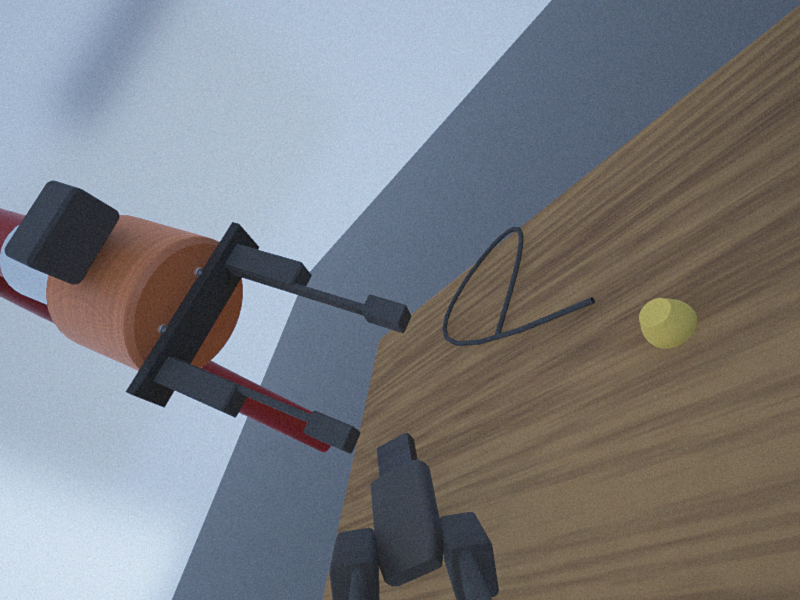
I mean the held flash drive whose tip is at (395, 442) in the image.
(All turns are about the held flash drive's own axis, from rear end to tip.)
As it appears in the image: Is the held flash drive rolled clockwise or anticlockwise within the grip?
Anticlockwise
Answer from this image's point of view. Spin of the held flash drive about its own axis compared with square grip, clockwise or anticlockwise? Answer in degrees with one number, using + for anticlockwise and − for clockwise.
29
